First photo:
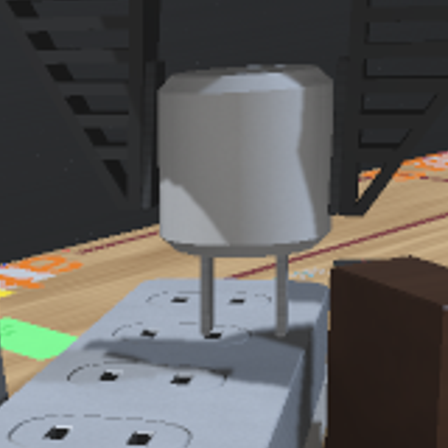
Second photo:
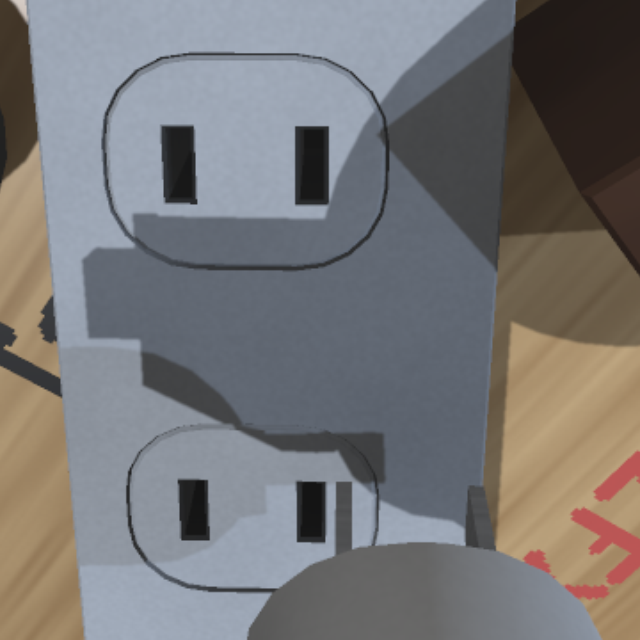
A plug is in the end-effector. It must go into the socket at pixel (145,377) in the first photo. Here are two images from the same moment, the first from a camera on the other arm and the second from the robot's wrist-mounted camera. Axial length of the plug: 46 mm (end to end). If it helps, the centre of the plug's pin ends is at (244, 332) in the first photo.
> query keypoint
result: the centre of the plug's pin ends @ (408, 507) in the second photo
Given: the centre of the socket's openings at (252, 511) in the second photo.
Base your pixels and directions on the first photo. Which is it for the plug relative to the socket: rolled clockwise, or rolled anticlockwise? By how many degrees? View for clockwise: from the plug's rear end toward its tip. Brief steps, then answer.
Across its tip, its midline runs from (203, 331) to (286, 333)
Matched to the socket, that would run from (203, 331) to (286, 333)
So it's rolled about 0°
=> 0°
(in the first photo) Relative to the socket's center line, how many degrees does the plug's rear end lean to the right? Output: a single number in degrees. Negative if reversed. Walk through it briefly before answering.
Tip at (244, 332)
30 mm back along its center line: (243, 165)
If it were straight, that would be at (247, 164)
The difference has a component of 4.3 px to the left
At about 6.06 px/mm, that's 4.3 / 6.06 = 0.7 mm
Its rear end leans asin(0.7 / 30) = 1° that way, so its tip points to the right
=> -1
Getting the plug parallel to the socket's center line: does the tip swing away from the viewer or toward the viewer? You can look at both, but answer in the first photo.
toward
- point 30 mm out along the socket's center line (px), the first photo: (146, 211)
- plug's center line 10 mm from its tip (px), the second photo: (415, 590)
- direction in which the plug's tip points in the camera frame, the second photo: [0.04, -0.35, 0.94]
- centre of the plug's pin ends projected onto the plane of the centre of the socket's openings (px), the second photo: (402, 458)
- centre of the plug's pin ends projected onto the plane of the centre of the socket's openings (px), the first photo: (243, 373)
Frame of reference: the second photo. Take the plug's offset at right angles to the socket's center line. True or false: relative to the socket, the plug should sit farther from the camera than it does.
True
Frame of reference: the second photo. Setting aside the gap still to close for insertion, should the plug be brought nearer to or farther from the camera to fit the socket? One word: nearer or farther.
farther
